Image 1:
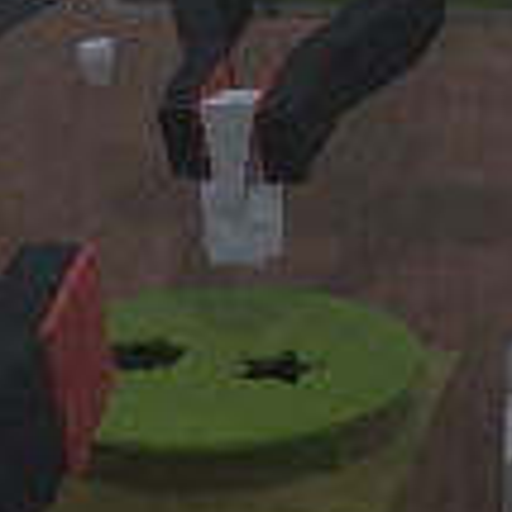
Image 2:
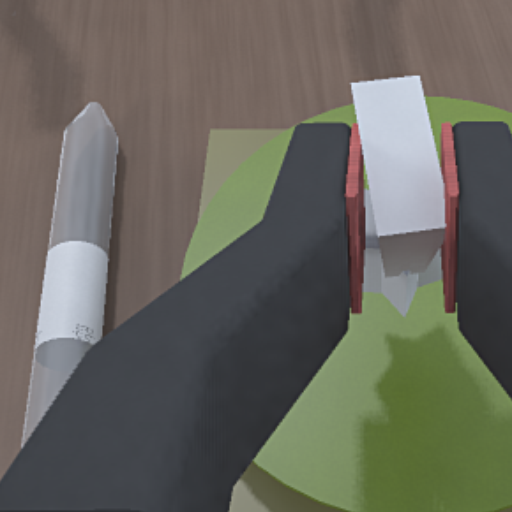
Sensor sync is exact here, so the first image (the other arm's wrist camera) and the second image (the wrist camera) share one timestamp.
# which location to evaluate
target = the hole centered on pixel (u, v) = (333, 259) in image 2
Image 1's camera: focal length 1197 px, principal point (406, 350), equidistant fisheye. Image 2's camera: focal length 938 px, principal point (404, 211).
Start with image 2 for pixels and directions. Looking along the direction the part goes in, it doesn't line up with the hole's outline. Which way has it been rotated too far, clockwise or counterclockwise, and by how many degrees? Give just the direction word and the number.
counterclockwise 9
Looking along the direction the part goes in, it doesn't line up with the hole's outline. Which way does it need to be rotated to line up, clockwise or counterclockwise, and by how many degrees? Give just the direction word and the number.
clockwise 9
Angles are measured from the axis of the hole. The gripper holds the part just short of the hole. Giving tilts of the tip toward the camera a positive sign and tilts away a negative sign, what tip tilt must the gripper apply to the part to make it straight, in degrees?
+3°
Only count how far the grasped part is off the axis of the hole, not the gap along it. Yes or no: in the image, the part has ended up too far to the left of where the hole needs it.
No
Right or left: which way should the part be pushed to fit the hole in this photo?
It should be pushed to the left.
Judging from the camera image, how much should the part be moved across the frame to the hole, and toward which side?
13 mm toward the left
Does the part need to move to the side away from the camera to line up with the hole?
Yes
